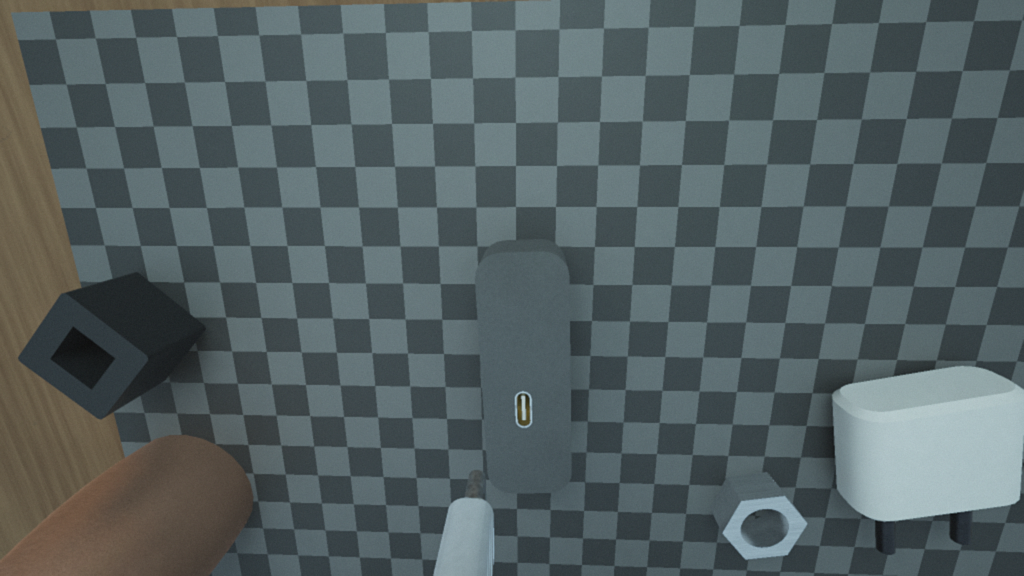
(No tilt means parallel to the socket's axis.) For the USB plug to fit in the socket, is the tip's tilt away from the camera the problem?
No
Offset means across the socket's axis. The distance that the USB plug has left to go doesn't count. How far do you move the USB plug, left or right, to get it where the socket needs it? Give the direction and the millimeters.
6.9 mm right
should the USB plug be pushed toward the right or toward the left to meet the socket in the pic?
toward the right
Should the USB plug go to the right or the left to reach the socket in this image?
The right
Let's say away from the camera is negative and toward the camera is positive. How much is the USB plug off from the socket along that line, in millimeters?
+10.5 mm
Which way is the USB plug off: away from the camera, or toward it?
toward
